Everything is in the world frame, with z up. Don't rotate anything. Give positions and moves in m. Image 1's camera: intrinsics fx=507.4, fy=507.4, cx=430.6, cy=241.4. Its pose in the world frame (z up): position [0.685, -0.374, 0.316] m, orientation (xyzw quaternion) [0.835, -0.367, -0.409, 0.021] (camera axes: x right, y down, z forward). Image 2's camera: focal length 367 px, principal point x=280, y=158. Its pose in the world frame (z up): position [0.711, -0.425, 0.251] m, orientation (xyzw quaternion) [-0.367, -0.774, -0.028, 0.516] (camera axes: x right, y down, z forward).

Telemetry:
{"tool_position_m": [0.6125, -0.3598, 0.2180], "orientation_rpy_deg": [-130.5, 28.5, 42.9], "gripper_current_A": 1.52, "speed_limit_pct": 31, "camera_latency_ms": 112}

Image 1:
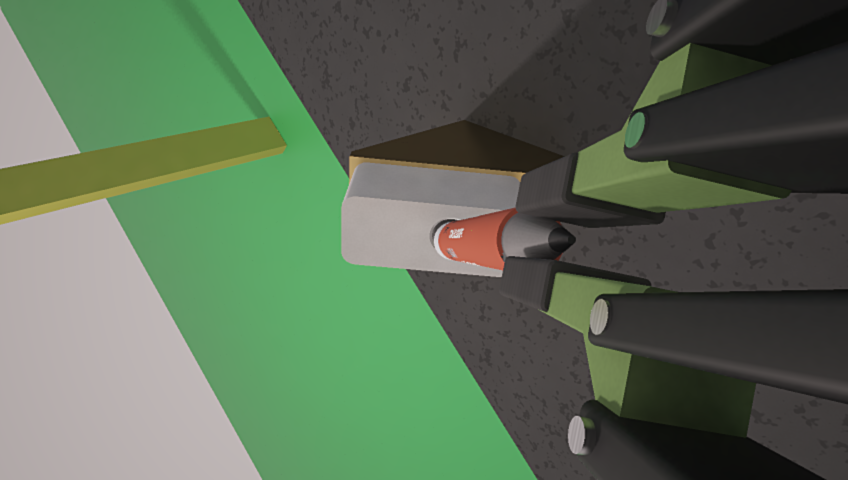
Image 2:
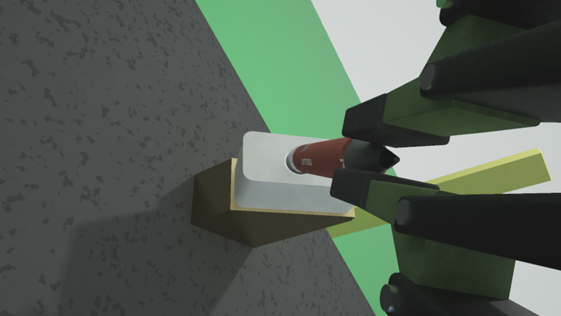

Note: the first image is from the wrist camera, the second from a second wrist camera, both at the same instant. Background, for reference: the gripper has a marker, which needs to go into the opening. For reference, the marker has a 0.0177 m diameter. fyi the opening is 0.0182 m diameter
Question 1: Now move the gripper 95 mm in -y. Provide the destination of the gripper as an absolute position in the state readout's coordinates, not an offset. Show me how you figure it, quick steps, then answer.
Now at [0.6125, -0.3598, 0.2180]
Move by [0.0000, -0.0950, 0.0000]
x: 0.6125 + 0.0000 = 0.6125
y: -0.3598 - 0.0950 = -0.4548
z: 0.2180 + 0.0000 = 0.2180
Final answer: [0.6125, -0.4548, 0.2180]
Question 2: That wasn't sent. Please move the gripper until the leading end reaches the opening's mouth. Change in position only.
[-0.0046, 0.0041, -0.0059]
